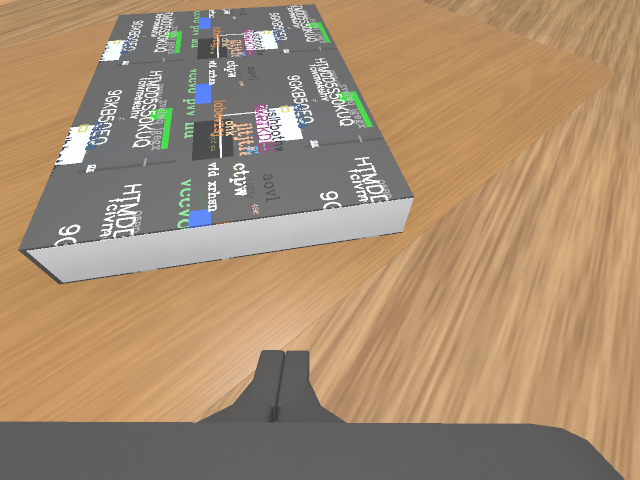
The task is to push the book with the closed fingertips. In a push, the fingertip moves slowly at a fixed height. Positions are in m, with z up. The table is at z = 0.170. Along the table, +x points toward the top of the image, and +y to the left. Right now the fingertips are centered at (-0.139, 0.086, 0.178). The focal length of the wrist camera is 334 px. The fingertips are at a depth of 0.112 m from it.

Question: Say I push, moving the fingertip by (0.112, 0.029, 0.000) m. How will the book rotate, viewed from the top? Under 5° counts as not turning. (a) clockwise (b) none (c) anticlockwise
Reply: b

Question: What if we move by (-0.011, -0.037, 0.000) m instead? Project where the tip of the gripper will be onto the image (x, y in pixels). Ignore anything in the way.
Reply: (399, 396)

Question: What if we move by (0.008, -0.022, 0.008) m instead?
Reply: (352, 326)
